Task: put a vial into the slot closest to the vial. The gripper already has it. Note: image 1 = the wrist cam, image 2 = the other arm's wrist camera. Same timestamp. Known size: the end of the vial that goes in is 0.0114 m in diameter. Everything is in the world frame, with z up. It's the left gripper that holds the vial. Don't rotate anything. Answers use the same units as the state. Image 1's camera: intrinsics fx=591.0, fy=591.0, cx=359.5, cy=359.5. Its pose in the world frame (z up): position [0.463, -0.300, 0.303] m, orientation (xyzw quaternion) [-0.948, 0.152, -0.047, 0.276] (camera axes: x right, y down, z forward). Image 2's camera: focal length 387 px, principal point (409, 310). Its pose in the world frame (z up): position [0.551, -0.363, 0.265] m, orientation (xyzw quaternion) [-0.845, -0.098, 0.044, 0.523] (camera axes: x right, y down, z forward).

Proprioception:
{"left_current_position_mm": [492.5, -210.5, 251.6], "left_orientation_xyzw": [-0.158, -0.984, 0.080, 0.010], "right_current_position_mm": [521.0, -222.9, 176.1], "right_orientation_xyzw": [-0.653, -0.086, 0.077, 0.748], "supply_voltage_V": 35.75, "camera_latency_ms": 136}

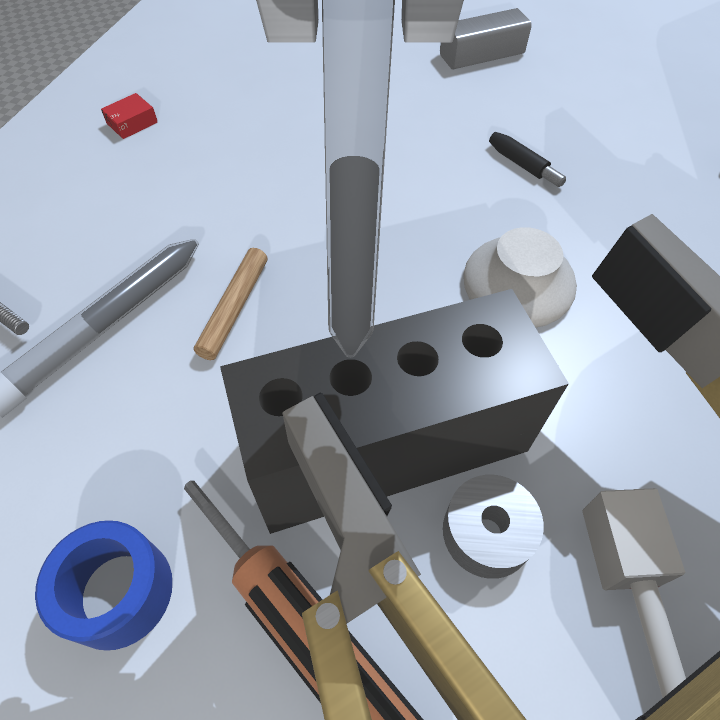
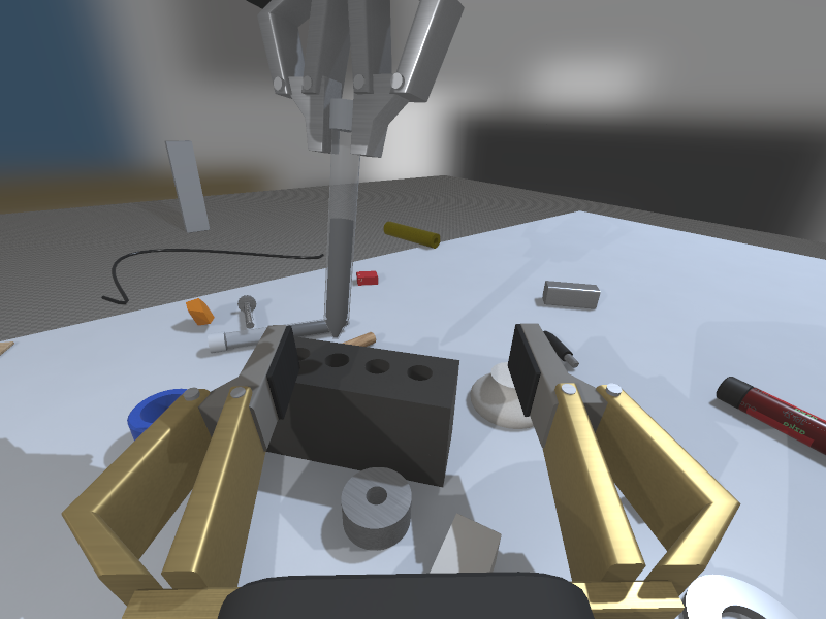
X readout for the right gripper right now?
521.0 mm

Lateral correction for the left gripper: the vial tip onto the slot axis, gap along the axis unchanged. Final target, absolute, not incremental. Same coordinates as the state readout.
[492.5, -210.5, 251.6]
